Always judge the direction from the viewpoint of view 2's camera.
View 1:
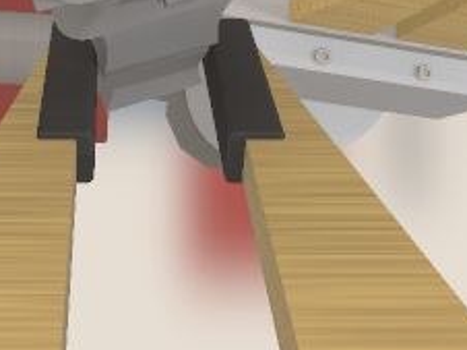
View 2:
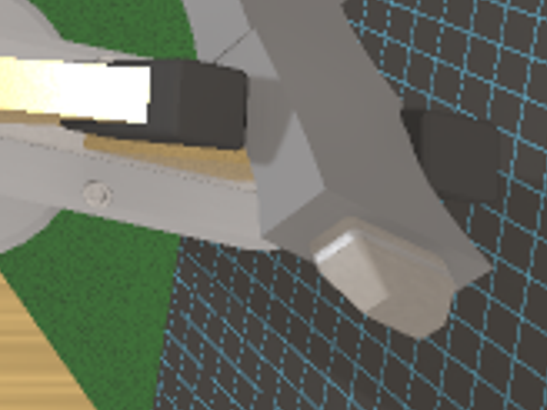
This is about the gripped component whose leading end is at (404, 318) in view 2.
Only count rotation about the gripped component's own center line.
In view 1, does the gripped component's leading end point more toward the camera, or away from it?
Away
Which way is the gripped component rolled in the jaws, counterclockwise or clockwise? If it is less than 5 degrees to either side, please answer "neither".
Clockwise
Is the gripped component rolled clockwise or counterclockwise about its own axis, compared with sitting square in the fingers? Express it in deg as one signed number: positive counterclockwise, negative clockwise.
-17
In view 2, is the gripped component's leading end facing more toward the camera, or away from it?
Toward
